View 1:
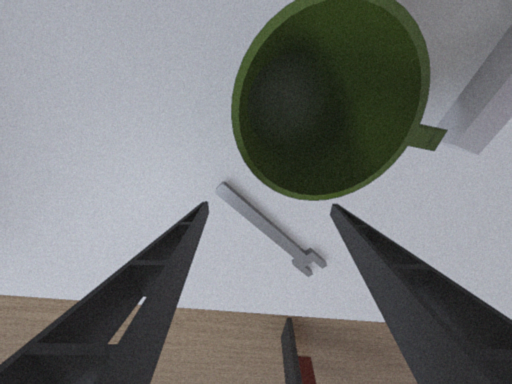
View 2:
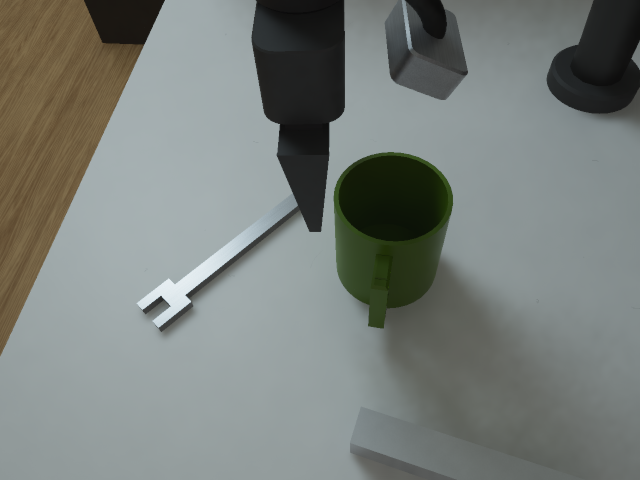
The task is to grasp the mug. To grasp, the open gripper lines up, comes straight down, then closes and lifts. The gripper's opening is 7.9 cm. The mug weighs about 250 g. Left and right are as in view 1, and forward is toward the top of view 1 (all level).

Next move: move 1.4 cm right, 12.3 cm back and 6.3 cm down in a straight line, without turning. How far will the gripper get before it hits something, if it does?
All the way
